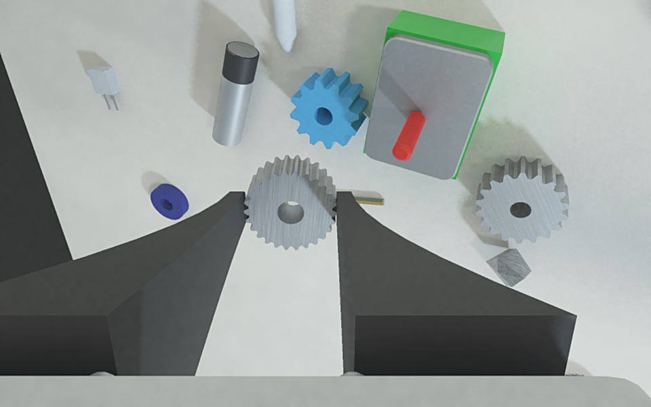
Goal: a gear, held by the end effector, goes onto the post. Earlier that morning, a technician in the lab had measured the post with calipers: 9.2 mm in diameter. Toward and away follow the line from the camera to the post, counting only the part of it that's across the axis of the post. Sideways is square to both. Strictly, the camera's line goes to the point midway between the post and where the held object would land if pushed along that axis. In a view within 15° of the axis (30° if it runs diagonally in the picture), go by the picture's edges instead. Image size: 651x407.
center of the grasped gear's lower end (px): [292, 194]
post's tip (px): [401, 154]
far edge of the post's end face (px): [398, 158]
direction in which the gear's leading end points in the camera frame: [0.00, -0.52, 0.86]
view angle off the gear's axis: 30 degrees
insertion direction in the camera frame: [0.35, -0.57, 0.75]
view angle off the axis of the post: 32 degrees
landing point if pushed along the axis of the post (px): [329, 144]
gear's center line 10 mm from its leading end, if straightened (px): [282, 208]
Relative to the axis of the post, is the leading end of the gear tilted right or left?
left
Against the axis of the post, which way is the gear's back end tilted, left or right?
right
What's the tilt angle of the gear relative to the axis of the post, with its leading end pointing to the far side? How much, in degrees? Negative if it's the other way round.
+14
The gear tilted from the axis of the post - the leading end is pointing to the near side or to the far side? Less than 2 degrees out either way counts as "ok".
far side
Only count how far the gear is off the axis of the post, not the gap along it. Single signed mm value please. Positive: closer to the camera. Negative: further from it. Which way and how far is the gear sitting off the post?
-15
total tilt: 21 degrees
